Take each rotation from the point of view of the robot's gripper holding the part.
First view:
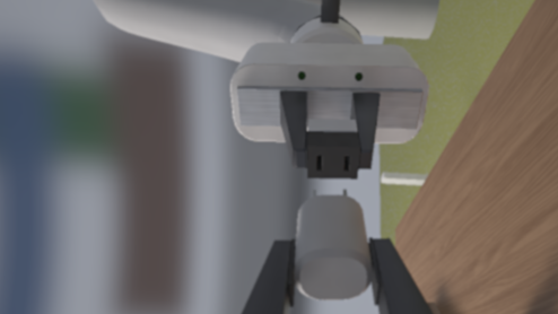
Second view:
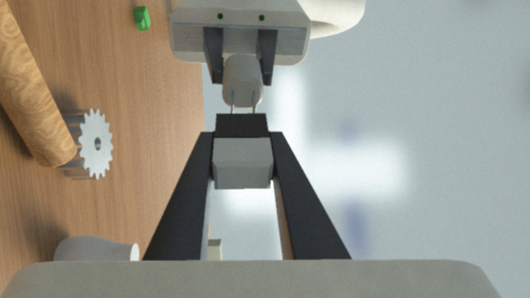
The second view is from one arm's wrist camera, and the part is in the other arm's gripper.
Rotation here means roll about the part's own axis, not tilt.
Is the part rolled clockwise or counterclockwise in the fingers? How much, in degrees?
0°
